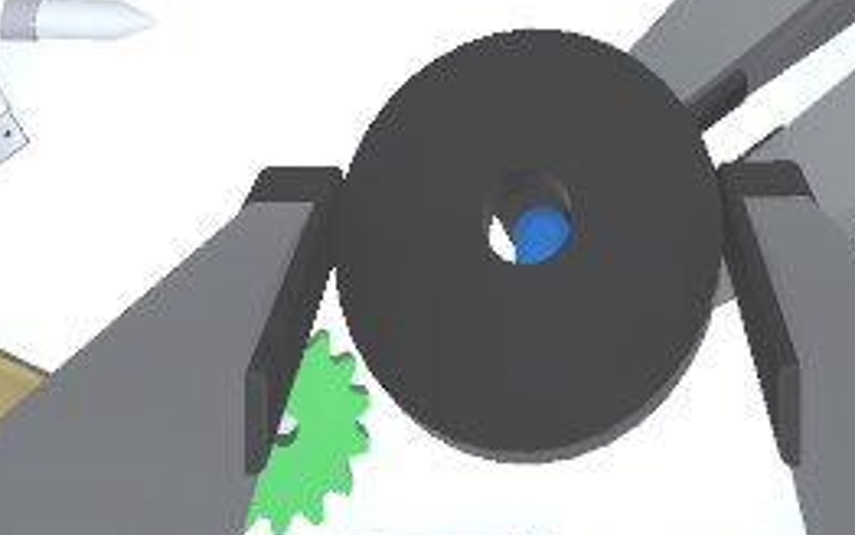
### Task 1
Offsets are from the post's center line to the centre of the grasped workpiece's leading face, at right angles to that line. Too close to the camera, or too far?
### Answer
Too close.
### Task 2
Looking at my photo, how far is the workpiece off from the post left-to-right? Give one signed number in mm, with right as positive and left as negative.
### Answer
-1.1 mm
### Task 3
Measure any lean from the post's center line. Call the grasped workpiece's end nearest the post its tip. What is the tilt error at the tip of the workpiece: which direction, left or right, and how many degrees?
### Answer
Right, 5°
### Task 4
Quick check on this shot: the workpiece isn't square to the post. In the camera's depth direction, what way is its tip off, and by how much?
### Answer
Away from the camera, 2°
